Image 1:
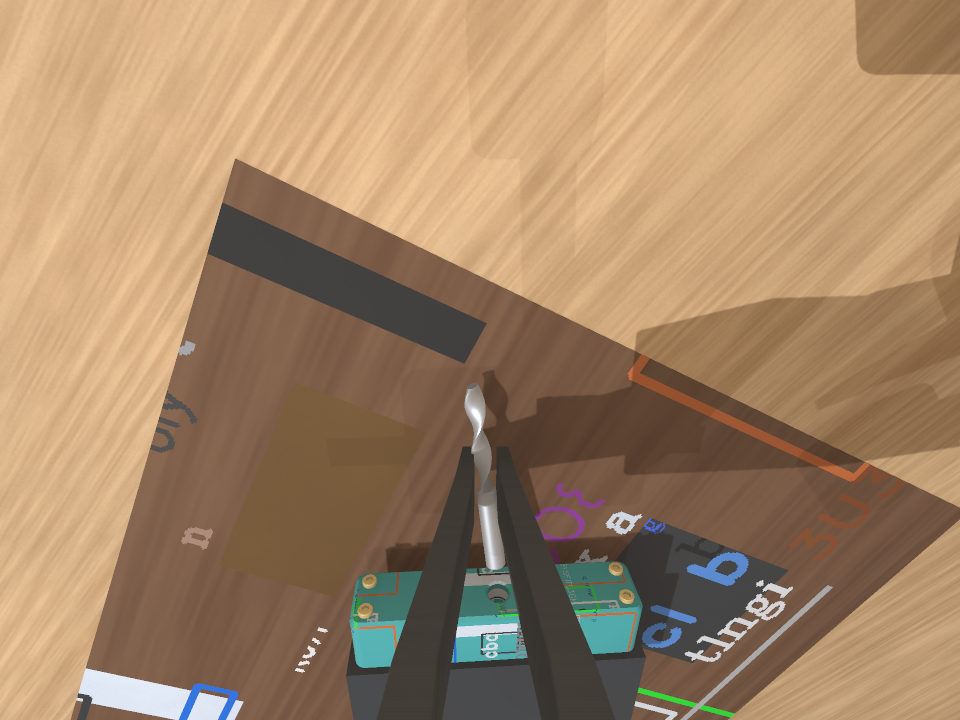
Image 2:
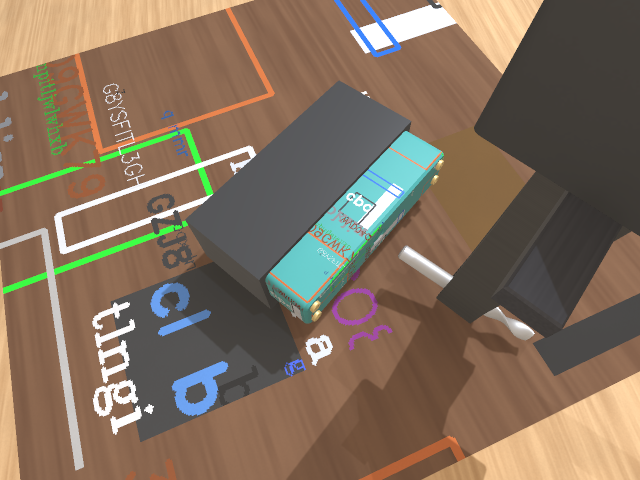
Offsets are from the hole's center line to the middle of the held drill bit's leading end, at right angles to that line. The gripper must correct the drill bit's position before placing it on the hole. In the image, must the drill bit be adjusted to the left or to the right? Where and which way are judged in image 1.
To the right
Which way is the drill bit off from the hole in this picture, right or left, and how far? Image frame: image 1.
Left, 1 mm
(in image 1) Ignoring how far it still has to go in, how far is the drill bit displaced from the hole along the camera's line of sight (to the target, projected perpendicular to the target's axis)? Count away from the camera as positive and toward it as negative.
+1 mm
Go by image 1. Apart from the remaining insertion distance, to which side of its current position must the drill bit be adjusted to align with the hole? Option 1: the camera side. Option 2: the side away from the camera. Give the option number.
1
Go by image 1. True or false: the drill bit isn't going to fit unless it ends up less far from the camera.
True
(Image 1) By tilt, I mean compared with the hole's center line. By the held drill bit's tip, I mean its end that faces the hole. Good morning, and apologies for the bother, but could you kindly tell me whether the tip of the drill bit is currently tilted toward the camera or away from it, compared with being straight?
Toward
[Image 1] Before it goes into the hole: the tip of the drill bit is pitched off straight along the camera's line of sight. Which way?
Toward the lens
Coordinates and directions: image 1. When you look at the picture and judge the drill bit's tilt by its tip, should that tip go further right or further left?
The tip should go further left.
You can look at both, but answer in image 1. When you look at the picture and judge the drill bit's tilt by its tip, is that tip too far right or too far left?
The tip is too far right.
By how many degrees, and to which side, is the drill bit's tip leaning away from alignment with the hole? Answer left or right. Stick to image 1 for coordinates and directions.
8.2 degrees, right
